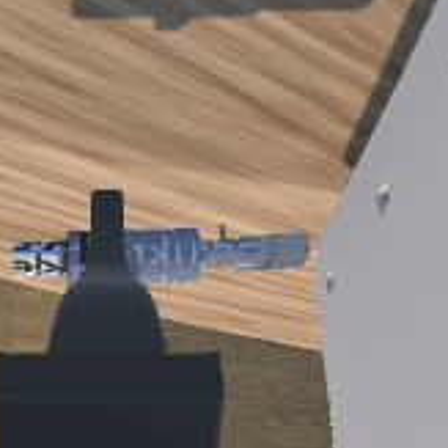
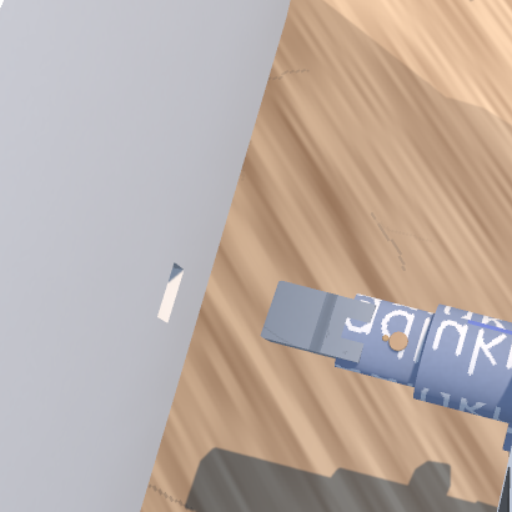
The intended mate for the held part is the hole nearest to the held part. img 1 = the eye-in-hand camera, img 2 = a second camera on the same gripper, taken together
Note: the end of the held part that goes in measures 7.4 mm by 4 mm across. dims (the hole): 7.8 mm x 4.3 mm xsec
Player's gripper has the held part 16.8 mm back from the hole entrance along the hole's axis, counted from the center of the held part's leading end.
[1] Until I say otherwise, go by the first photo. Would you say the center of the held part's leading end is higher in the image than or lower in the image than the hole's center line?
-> Lower
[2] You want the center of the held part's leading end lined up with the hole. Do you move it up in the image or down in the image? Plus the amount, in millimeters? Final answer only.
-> Up, 8.4 mm
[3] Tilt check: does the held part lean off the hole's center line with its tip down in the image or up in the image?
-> Down
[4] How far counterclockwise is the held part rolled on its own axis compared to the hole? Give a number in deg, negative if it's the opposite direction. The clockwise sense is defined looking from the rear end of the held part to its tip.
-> 3
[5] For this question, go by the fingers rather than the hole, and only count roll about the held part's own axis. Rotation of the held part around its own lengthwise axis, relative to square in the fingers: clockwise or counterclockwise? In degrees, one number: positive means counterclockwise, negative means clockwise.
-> -30
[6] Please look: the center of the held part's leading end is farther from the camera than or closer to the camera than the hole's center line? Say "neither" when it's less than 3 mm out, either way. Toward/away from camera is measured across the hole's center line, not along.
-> Closer
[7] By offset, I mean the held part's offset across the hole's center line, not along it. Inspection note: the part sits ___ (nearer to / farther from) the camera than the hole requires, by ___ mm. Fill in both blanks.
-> Nearer to, 4.6 mm
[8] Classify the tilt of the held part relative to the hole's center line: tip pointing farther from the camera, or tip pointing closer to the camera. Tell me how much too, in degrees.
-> Farther, 4°
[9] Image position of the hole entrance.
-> (382, 198)
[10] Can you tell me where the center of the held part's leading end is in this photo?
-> (305, 250)
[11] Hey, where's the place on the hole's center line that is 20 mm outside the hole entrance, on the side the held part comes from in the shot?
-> (280, 207)
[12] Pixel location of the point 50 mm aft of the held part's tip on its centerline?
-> (28, 259)
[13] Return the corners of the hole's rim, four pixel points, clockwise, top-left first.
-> (385, 179), (389, 201), (380, 216), (376, 195)
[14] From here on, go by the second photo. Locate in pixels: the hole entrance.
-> (171, 292)
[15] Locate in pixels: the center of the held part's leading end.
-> (273, 310)
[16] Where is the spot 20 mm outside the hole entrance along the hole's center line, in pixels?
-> (313, 318)
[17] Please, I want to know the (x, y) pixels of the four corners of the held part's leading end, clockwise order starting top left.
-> (279, 279), (285, 285), (267, 340), (259, 336)
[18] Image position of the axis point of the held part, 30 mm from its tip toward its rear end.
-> (500, 369)
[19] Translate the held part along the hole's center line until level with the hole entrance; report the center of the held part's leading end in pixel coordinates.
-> (143, 287)
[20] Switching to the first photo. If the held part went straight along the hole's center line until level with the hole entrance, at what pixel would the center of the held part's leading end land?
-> (393, 241)
